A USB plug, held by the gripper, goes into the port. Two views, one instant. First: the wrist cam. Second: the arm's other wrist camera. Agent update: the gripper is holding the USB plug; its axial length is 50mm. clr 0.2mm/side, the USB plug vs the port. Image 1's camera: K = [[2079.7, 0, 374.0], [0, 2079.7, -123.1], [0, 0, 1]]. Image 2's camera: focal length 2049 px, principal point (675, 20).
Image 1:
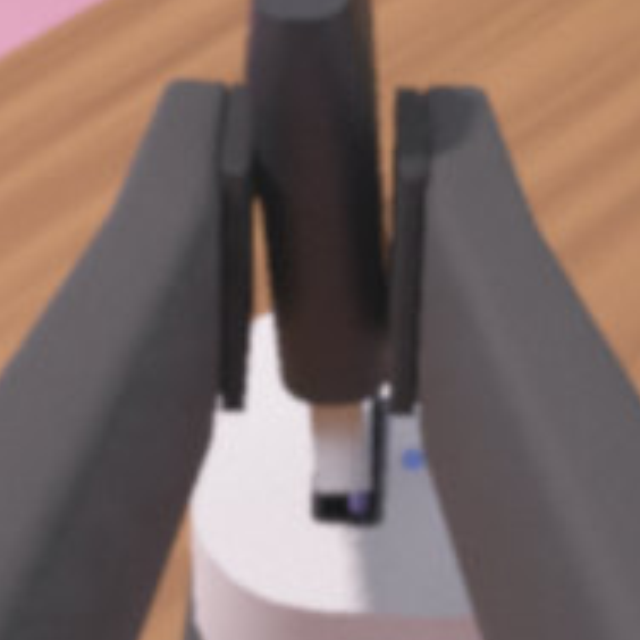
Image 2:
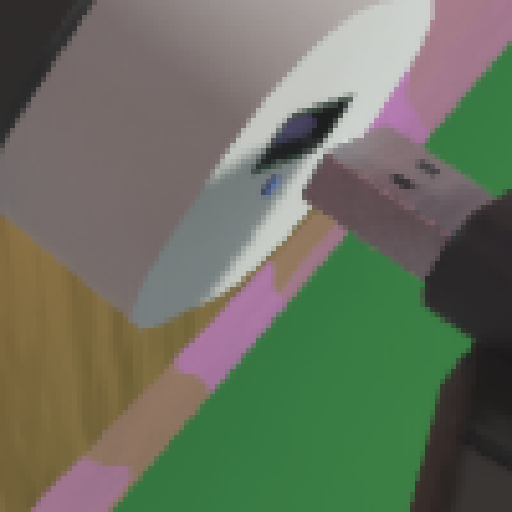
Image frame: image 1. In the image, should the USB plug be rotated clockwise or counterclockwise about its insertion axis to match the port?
clockwise
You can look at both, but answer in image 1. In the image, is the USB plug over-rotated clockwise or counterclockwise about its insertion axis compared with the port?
counterclockwise
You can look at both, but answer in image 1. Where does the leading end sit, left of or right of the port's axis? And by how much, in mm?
Left, 0.6 mm
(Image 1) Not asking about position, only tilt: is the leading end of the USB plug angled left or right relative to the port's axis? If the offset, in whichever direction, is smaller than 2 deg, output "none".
Right
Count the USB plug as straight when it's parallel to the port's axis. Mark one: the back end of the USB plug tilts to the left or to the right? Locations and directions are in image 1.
left
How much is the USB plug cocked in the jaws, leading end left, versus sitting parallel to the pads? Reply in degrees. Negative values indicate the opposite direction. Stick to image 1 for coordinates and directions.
-5
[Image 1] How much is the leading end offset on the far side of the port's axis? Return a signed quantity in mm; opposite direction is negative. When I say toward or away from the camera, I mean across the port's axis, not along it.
-0.6
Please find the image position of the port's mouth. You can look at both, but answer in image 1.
(351, 457)
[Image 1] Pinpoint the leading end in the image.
(344, 432)
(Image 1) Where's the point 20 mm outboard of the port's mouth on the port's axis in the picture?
(357, 299)
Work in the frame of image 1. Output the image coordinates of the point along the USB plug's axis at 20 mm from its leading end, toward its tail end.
(330, 270)
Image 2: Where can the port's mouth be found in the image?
(303, 133)
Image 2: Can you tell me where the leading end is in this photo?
(343, 159)
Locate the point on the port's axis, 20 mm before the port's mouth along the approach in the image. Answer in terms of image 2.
(499, 288)
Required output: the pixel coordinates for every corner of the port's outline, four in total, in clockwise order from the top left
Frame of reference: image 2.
(288, 119), (350, 99), (318, 146), (254, 169)
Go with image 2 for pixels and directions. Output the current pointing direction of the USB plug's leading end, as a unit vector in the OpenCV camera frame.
[-0.83, -0.54, 0.15]
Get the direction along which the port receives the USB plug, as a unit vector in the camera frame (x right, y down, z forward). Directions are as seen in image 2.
[-0.79, -0.60, 0.13]
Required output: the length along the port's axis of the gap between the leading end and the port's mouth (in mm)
4.0 mm
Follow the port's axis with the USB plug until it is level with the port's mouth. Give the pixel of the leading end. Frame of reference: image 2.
(305, 128)
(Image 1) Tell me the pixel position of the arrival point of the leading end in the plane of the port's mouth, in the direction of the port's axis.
(343, 462)
